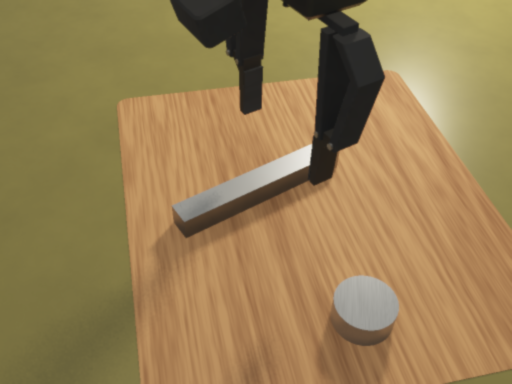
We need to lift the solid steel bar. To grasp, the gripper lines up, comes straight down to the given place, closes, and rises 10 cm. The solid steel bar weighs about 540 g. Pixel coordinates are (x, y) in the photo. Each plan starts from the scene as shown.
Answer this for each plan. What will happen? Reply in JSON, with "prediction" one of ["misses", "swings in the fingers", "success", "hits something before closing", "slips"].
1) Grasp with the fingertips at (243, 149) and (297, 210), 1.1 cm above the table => {"prediction": "success"}
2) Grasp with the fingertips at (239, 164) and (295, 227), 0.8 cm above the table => {"prediction": "success"}
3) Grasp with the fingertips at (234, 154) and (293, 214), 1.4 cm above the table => {"prediction": "success"}
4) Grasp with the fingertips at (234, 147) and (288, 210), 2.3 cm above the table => {"prediction": "misses"}
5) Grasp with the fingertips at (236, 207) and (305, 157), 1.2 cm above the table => {"prediction": "hits something before closing"}
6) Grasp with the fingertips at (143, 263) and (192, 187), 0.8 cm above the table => {"prediction": "slips"}
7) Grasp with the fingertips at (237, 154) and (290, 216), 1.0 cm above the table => {"prediction": "success"}
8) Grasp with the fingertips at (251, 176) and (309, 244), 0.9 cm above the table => {"prediction": "success"}
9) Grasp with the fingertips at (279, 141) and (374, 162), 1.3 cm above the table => {"prediction": "swings in the fingers"}
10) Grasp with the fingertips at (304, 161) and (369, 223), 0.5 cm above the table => {"prediction": "hits something before closing"}
